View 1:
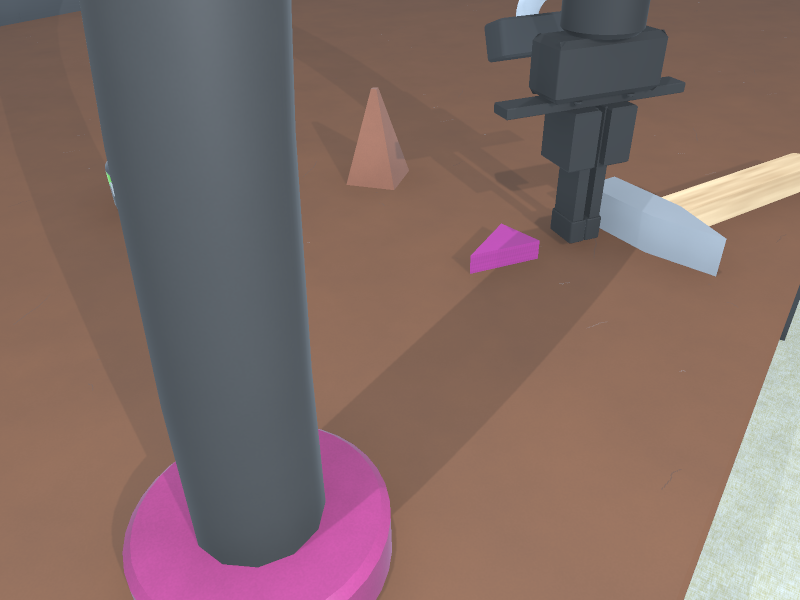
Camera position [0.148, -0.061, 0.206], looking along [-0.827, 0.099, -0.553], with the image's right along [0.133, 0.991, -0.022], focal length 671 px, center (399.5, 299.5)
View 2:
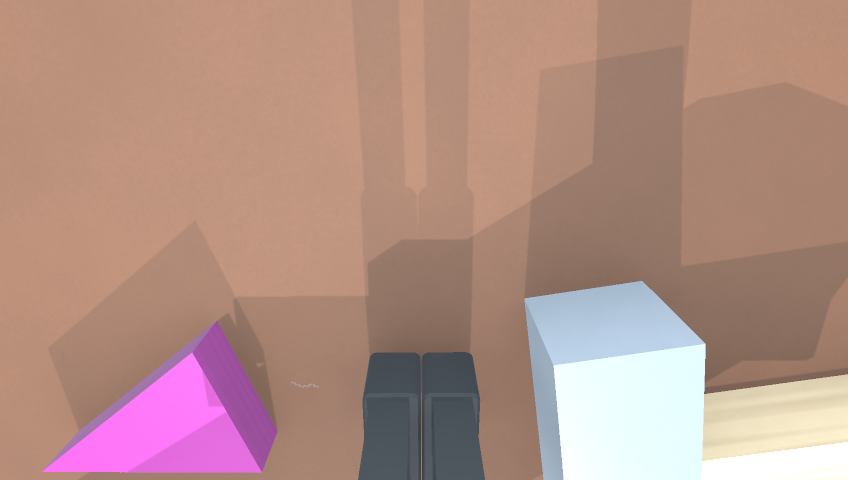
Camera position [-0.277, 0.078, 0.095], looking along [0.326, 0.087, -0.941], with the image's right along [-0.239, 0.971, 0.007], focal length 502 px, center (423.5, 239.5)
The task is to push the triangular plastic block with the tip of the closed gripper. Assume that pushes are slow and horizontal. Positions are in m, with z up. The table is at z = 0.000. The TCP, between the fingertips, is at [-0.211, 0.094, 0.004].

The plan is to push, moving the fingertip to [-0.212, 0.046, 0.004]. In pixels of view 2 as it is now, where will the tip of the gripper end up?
[194, 348]

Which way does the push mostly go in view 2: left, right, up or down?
left

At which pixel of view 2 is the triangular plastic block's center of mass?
[178, 414]

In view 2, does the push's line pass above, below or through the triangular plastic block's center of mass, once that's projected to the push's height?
Above it

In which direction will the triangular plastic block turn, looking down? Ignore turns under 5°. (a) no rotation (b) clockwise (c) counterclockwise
c

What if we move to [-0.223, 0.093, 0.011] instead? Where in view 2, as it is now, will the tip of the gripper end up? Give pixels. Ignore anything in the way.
[432, 370]
